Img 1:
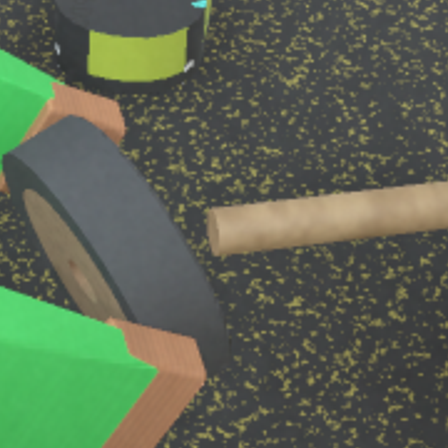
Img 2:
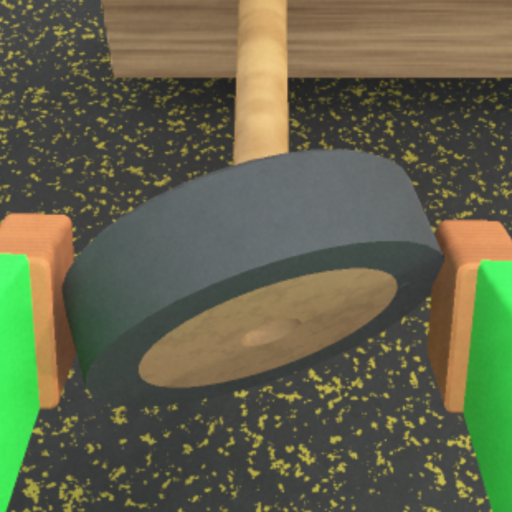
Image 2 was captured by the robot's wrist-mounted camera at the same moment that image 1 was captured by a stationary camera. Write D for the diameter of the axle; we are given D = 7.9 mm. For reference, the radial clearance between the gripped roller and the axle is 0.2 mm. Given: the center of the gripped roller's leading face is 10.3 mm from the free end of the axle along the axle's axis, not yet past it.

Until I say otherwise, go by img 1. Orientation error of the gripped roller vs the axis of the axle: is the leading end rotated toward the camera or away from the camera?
away
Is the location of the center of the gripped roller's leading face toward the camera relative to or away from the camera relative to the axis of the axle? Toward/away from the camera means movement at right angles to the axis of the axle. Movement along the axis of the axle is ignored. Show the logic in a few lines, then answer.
Img 1: leading end at (147, 239), axle at (213, 232)
Img 2: leading end at (239, 245), axle at (260, 178)
Let g be the gap along the axis, d the offset away from img 1's camera, and s the offset downward in img 1
s ≈ -0.2 mm
In img 1 it looks 10.9 mm out along the axis: 0.97 g + 0.23 d = 10.9
In img 2 it looks -2.8 mm across the axis (right is positive): -0.71 d + 0.7 s = -2.8
Solving: g = 10.3 mm, d = 3.7 mm
So: away
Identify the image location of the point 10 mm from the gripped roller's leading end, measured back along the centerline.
(97, 271)
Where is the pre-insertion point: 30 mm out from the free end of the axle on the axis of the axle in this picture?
(33, 253)
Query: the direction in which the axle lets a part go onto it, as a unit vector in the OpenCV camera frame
[0.98, -0.10, 0.18]
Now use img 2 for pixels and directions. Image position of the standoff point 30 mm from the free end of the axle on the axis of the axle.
(259, 357)
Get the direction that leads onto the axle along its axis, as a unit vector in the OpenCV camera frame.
[-0.01, -0.75, 0.66]
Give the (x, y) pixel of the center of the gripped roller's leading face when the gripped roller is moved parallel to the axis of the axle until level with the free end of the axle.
(241, 190)
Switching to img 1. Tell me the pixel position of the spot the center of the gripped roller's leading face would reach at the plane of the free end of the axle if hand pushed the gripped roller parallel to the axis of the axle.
(208, 231)
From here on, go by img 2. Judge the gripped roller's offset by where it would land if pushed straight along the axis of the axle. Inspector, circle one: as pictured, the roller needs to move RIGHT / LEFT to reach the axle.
Right
